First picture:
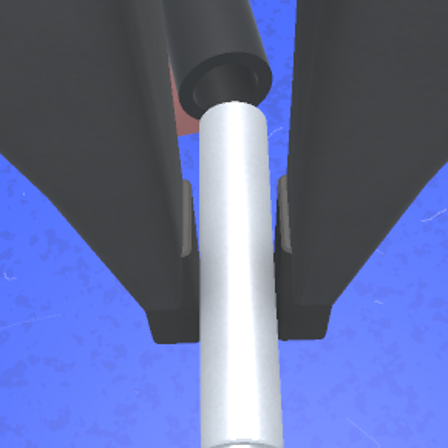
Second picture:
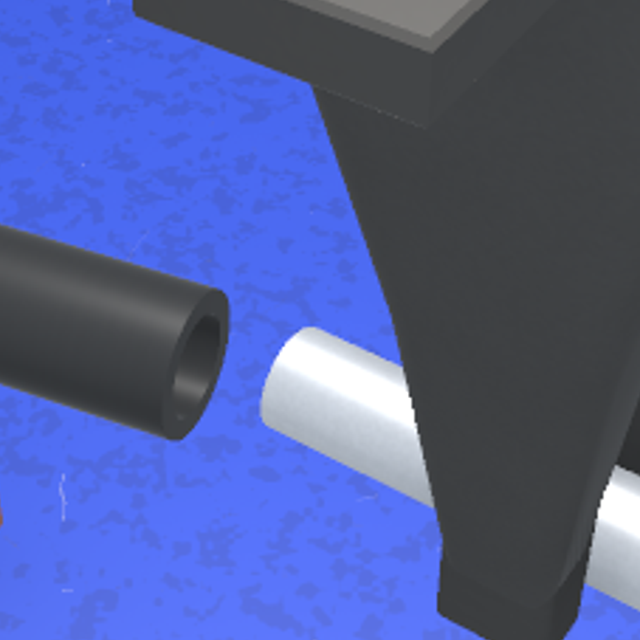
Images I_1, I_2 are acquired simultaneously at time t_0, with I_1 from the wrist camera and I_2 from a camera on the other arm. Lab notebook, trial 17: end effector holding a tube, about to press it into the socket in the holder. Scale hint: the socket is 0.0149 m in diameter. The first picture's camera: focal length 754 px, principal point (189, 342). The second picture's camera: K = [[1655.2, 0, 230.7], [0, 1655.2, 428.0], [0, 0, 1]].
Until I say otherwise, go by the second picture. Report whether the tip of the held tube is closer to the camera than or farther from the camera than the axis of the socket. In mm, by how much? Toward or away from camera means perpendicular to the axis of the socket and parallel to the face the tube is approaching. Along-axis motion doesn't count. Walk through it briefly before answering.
The second picture: tip at (292, 377), socket at (197, 365)
The first picture: tip at (232, 125), socket at (225, 89)
Let g be the gap along the axis, d the offset away from the second picture's camera, and s the offset downward in the second picture
s ≈ -2.3 mm
In the second picture it looks 12.2 mm out along the axis: 0.95 g + 0.32 d = 12.2
In the first picture it looks -0.6 mm across the axis (right is positive): 0.52 d - 0.85 s = -0.6
Solving: g = 14.5 mm, d = -4.9 mm
So: Closer, 4.9 mm
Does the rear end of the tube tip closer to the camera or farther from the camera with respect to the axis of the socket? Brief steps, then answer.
If it were straight, the tube would be seen about 75° from end-on
It's seen about 66° from end-on
Its rear end leans 75 - 66 = 9° closer to the camera, so its tip points farther from the camera
So: Closer
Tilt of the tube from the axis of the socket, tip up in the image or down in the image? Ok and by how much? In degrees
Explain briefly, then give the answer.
Tip at (292, 377)
30 mm back along its center line: (495, 474)
If it were straight, that would be at (514, 446)
The difference has a component of 32.3 px down in the image
At about 8.12 px/mm, that's 32.3 / 8.12 = 4.0 mm
Its rear end leans asin(4.0 / 30) = 8° that way, so its tip points up in the image
So: Up, 8°
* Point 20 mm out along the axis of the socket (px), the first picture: (245, 160)
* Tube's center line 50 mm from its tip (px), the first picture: (238, 342)
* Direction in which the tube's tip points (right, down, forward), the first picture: [0.00, -0.91, 0.42]
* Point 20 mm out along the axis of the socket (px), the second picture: (334, 408)
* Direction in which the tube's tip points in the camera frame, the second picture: [-0.81, -0.41, 0.42]
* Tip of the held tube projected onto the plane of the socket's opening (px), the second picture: (190, 345)
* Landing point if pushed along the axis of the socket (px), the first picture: (218, 73)
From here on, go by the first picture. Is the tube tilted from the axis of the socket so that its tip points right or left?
Right
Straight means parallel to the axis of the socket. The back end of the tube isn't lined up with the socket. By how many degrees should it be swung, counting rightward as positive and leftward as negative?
+11°
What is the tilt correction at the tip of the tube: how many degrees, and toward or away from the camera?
3° toward the camera
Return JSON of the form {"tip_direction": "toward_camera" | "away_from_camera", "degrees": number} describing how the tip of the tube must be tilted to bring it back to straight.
{"tip_direction": "toward_camera", "degrees": 3}
